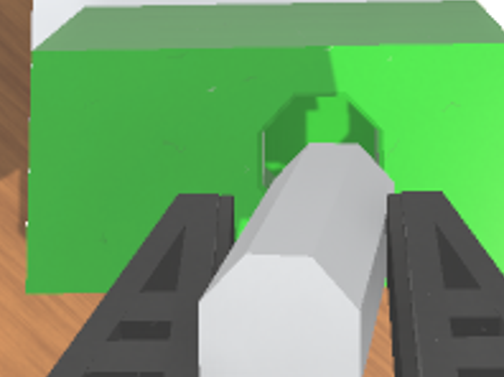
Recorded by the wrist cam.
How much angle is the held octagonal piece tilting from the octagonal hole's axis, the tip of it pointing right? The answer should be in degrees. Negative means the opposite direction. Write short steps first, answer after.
Tip at (334, 207)
30 mm back along its center line: (294, 305)
If it were straight, that would be at (341, 307)
The difference has a component of 46.7 px left
At about 10.23 px/mm, that's 46.7 / 10.23 = 4.6 mm
Its rear end leans asin(4.6 / 30) = 9° that way, so its tip points right
Final answer: 9
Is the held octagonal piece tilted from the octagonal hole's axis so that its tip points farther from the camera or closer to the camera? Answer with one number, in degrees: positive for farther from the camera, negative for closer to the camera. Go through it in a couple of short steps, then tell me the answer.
Tip at (334, 207)
30 mm back along its center line: (294, 305)
If it were straight, that would be at (341, 307)
The difference has a component of 3.9 px closer to the camera
At about 11.07 px/mm, that's 3.9 / 11.07 = 0.4 mm
Its rear end leans asin(0.4 / 30) = 1° that way, so its tip points farther from the camera
Final answer: 1
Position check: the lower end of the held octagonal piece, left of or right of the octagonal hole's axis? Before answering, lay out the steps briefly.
Tip at (334, 207), octagonal hole at (320, 159)
Gap along the axis ≈ 13.7 mm
Pushed straight in, it lands at (332, 174)
Its miss has a component of 10.9 px right
Scale that way ≈ 7.46 px/mm
Offset = 10.9 / 7.46 = 1.5 mm
Final answer: right
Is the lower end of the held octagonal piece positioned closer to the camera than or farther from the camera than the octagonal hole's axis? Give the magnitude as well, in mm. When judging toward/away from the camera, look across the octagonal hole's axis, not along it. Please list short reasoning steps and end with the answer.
Tip at (334, 207), octagonal hole at (320, 159)
Gap along the axis ≈ 13.7 mm
Pushed straight in, it lands at (332, 174)
Its miss has a component of 16.2 px farther from the camera
Scale that way ≈ 7.92 px/mm
Offset = 16.2 / 7.92 = 2.0 mm
Final answer: 2.0 mm farther
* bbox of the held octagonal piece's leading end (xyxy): [274, 142, 395, 274]
